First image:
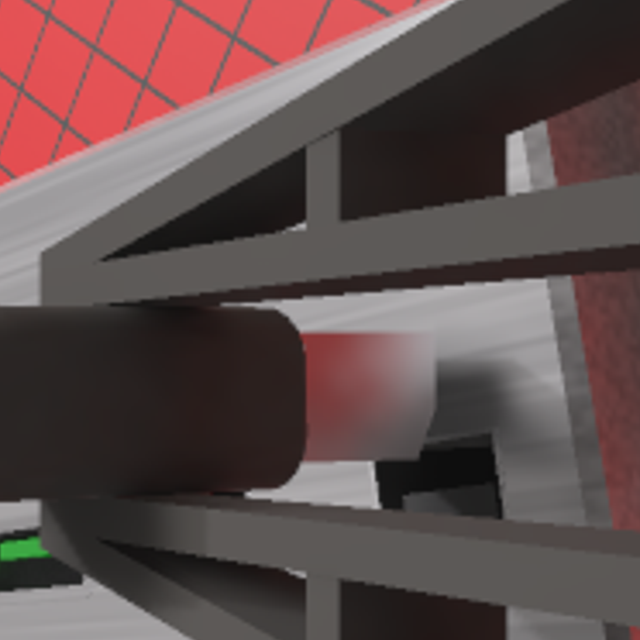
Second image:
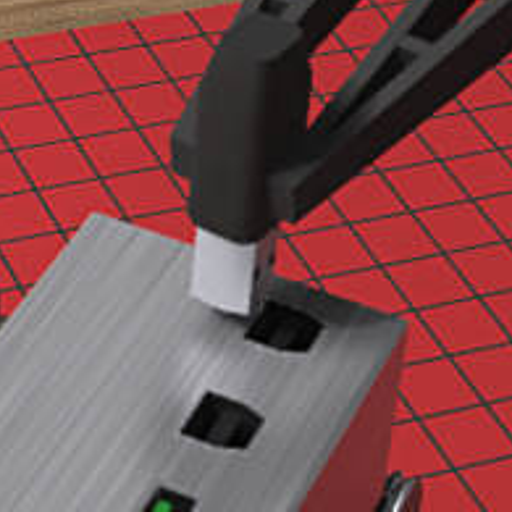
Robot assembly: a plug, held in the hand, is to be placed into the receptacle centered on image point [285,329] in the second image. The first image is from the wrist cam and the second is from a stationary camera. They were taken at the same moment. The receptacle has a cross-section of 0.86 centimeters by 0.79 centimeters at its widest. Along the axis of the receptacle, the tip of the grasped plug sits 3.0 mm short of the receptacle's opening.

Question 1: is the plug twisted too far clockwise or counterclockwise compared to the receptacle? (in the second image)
clockwise

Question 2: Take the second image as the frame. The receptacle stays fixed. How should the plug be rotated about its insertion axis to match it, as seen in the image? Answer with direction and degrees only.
counterclockwise 9.2 degrees

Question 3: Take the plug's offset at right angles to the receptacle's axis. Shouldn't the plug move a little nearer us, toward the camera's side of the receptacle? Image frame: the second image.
Yes

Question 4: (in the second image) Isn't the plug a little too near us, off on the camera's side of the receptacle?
No

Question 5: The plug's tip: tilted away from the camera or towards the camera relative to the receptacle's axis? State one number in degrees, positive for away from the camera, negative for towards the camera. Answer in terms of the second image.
-0.2

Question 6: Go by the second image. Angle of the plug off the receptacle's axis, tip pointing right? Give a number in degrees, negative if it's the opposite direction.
0.6

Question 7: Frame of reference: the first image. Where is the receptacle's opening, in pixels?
[439, 508]

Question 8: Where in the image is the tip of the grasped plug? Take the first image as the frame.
[381, 395]

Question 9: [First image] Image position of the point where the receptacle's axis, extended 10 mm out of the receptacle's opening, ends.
[312, 517]

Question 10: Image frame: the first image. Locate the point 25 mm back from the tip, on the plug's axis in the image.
[37, 402]

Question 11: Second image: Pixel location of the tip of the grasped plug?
[233, 292]

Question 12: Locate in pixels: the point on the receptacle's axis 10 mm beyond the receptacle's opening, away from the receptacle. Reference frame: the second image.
[294, 262]

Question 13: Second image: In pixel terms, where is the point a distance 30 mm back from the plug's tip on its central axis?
[255, 84]

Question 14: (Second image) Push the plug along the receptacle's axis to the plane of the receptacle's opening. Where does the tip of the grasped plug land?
[231, 312]

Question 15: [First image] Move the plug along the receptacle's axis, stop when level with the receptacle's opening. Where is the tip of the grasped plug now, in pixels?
[417, 394]

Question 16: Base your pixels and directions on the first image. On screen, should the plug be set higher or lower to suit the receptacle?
lower

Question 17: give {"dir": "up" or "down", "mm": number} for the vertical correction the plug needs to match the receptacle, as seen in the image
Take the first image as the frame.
{"dir": "down", "mm": 6.8}
